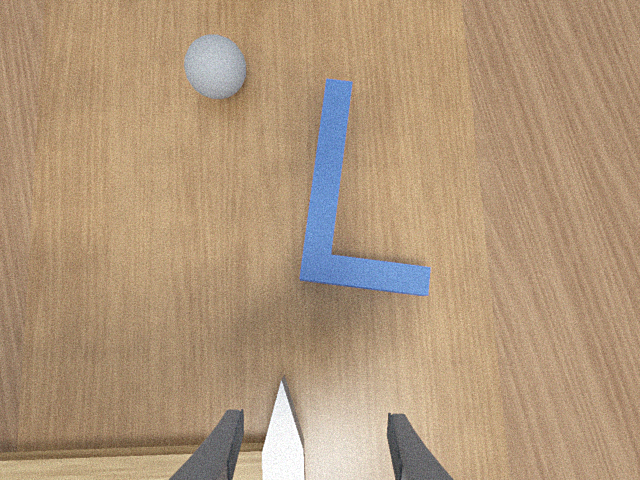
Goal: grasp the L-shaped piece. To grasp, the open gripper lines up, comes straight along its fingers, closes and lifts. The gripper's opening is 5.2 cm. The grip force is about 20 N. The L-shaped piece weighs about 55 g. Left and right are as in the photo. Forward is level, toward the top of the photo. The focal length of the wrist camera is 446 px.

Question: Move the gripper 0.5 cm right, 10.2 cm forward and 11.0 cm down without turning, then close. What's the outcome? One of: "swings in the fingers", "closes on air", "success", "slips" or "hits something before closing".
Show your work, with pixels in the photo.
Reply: Open fingertips: (284, 211) and (365, 213)
Their height above the table: 2.2 cm
Way in: clear.
Between the pads: nothing. They close 0.4 cm short of it.
Answer: closes on air
